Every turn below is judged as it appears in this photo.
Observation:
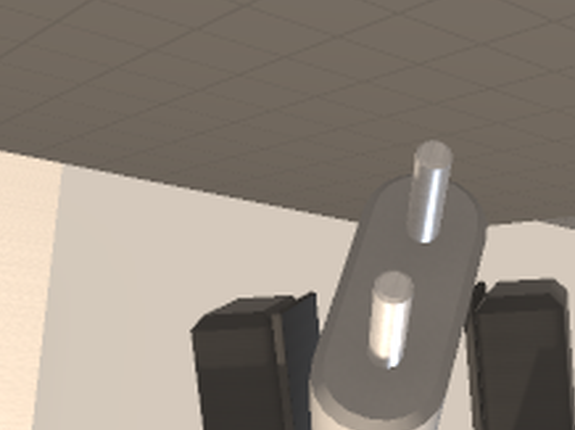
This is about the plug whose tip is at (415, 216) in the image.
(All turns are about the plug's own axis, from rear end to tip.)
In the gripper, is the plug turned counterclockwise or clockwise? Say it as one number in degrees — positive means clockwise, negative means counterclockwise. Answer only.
12.1

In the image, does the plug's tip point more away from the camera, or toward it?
toward

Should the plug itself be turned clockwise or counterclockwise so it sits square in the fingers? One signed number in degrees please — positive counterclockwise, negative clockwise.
12.1
